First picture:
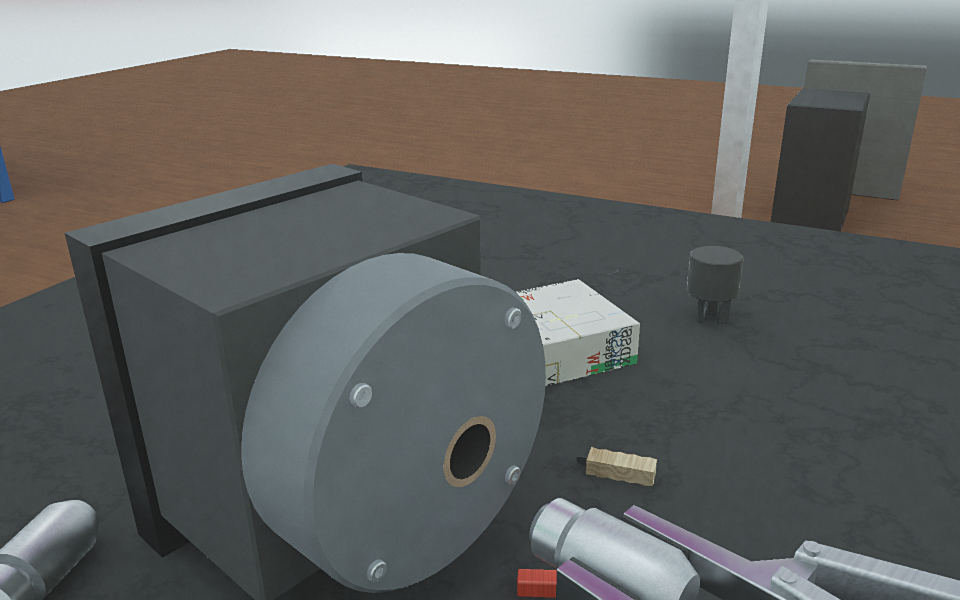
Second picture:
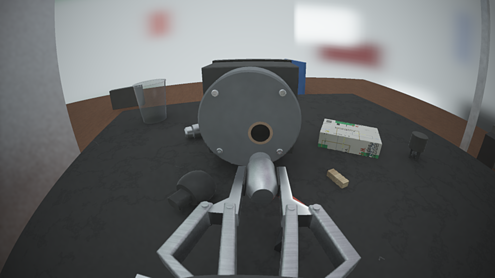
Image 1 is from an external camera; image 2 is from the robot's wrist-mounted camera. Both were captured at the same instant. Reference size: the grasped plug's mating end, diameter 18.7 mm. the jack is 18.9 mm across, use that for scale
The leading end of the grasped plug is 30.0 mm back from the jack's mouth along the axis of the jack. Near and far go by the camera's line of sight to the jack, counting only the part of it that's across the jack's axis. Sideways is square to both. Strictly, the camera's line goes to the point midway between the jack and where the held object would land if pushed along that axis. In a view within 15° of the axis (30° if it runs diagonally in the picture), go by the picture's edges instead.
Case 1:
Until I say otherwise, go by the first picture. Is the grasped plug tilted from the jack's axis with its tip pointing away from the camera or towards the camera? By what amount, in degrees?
towards, 2 deg
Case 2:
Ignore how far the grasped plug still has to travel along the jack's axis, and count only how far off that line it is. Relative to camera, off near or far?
Far
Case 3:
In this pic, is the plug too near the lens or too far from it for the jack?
Too far
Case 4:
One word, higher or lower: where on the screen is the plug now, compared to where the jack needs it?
lower
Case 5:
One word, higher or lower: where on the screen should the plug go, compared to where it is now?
higher
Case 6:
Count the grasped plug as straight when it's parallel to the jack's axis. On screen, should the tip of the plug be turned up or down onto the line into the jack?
up
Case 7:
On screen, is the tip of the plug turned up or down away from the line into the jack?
down
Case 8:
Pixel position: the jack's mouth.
[470, 451]
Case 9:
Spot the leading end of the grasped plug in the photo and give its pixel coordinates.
[542, 523]
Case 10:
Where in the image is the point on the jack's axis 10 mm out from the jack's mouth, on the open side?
[493, 464]
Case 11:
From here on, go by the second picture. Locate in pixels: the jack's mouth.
[260, 133]
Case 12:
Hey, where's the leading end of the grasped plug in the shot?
[259, 159]
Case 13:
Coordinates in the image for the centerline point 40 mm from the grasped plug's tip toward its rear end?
[262, 189]
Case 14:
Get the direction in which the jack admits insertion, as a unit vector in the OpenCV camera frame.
[0.05, -0.44, 0.90]
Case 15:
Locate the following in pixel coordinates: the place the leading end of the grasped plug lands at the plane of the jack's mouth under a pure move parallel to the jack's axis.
[259, 144]
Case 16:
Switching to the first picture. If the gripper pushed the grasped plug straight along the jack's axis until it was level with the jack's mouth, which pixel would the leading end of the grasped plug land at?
[470, 482]
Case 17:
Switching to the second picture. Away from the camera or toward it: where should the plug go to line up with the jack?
Toward it
